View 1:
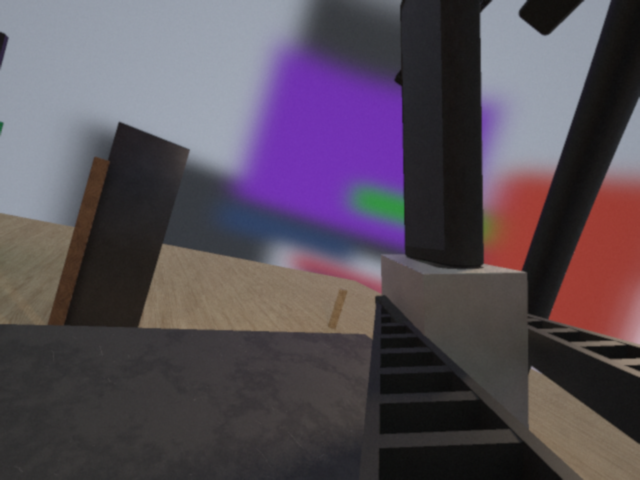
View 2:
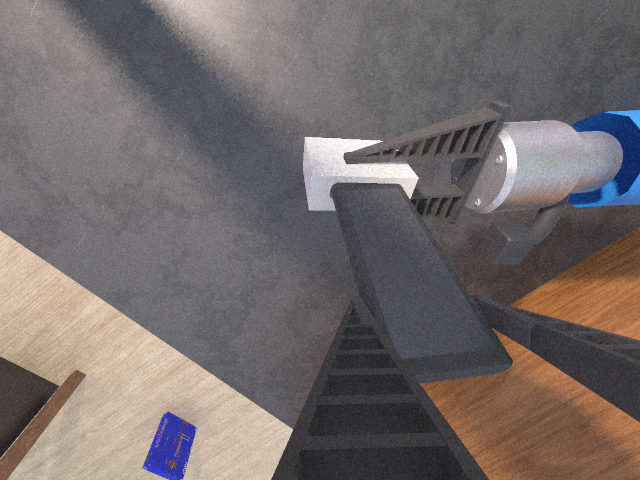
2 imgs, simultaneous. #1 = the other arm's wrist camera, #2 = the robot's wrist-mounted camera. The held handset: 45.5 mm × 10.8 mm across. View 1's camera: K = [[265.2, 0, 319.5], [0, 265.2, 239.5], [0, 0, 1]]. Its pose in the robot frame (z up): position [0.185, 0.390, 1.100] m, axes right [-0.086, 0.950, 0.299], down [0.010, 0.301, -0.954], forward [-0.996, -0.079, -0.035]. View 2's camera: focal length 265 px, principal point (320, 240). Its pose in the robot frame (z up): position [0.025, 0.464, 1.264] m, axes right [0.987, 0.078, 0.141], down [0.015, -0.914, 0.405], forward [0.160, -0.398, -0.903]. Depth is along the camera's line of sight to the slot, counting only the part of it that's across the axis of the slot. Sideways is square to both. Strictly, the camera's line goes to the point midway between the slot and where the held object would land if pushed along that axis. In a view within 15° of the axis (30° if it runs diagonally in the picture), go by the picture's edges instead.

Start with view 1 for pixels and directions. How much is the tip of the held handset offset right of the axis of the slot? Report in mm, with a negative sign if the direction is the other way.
0

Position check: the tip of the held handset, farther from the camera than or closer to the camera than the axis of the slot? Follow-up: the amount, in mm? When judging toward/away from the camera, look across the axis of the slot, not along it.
0 mm

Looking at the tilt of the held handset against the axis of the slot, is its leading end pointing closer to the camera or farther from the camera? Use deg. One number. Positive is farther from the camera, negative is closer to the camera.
0

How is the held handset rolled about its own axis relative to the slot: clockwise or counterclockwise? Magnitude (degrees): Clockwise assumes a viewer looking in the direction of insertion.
5 degrees counterclockwise

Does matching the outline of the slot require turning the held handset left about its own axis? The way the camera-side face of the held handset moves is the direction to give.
yes

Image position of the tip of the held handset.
(436, 260)

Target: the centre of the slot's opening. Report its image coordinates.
(436, 261)

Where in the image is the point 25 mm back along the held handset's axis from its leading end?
(435, 194)

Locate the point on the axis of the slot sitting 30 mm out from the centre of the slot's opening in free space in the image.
(434, 181)

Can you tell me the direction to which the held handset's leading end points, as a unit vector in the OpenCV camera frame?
[0.03, 1.00, 0.02]

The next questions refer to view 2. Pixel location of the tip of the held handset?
(367, 192)

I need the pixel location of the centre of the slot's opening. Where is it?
(366, 192)

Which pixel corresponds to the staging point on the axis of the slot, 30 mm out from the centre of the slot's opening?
(379, 221)

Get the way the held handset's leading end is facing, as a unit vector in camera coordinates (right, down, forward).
[-0.12, -0.68, 0.72]

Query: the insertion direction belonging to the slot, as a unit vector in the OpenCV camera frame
[-0.12, -0.68, 0.73]

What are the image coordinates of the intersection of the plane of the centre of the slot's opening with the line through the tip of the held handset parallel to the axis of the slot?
(367, 192)

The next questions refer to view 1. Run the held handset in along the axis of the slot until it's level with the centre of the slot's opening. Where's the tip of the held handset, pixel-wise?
(436, 261)

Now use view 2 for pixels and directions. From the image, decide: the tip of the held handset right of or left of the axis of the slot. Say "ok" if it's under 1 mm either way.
ok

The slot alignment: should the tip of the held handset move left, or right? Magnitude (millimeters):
0 mm
